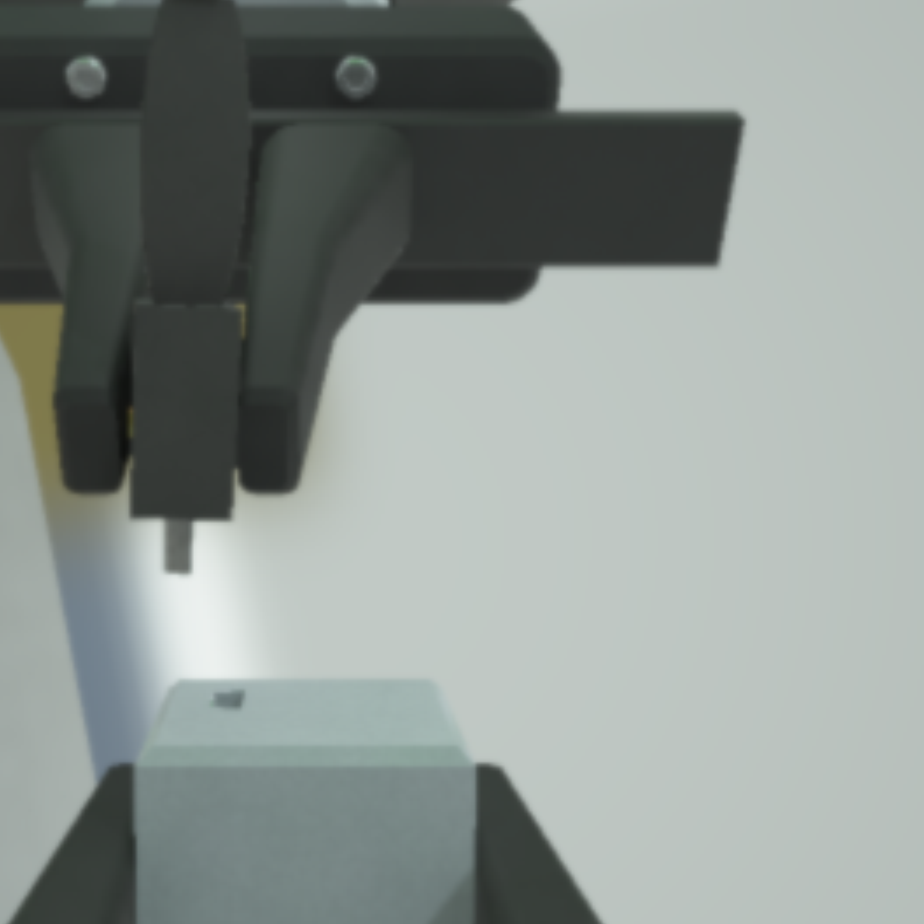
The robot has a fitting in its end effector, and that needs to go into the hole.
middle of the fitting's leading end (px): (176, 567)
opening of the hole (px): (227, 699)
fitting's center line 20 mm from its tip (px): (184, 337)
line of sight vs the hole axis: 75°
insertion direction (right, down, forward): [0.00, 0.99, 0.13]
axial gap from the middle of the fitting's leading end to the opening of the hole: 12.7 mm
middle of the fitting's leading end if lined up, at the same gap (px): (226, 562)
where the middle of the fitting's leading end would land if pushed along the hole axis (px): (178, 708)
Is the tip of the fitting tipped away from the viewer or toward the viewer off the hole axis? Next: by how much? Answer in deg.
5° away
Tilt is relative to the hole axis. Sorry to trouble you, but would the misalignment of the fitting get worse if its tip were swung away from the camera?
Yes
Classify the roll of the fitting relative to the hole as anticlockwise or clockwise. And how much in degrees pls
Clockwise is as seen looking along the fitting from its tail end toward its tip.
8° anticlockwise
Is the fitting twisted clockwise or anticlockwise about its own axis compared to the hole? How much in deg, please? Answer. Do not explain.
8° anticlockwise
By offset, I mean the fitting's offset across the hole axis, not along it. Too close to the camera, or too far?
Too close.
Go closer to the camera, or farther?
Farther.
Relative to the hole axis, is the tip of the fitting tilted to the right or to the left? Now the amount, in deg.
3° left
